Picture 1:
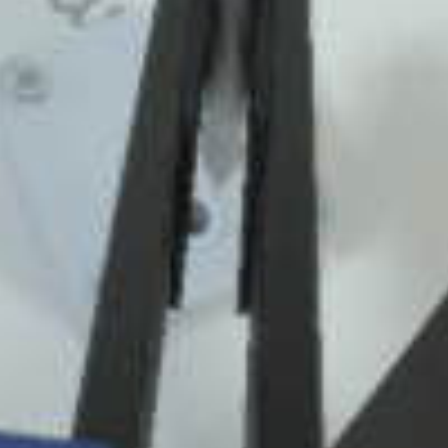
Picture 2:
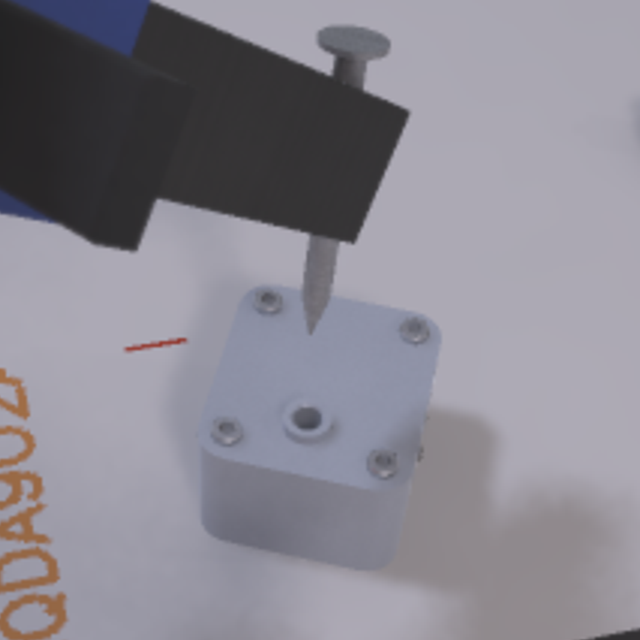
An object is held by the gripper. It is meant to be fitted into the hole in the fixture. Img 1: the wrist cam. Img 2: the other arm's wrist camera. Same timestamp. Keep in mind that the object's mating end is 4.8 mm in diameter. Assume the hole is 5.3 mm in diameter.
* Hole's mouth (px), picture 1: (191, 216)
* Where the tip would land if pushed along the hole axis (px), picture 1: (190, 225)
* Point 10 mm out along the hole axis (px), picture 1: (202, 201)

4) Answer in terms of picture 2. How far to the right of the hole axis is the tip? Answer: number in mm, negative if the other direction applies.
-0.7
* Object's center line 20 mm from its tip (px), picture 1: (226, 97)

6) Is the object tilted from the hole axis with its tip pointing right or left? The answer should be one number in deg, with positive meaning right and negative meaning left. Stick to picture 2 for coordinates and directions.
-3

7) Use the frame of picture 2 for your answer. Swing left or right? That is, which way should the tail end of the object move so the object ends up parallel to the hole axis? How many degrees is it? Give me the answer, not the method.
3 degrees left
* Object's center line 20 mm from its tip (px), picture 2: (326, 223)

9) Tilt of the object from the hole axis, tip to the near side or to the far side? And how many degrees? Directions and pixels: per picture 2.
18 degrees to the near side

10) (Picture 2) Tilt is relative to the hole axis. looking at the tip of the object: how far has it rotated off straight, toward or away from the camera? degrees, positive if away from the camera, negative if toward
-18°
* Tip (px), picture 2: (310, 333)
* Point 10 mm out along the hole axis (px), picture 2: (310, 381)
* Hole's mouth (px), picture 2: (307, 416)

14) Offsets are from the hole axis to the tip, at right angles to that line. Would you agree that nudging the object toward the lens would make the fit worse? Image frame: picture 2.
Yes
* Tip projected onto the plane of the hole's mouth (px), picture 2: (303, 420)
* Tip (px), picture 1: (218, 187)

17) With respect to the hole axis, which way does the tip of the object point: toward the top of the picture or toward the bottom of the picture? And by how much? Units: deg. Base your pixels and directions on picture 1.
16 degrees down

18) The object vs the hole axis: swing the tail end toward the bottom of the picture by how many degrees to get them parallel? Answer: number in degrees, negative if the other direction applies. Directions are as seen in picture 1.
+16
